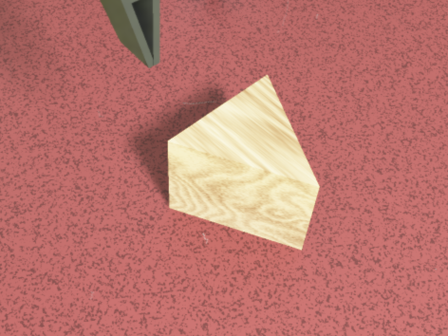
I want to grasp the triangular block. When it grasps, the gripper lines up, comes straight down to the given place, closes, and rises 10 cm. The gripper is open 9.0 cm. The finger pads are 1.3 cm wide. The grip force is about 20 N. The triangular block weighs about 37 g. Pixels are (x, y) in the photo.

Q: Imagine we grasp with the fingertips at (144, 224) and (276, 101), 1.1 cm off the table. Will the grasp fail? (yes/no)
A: no
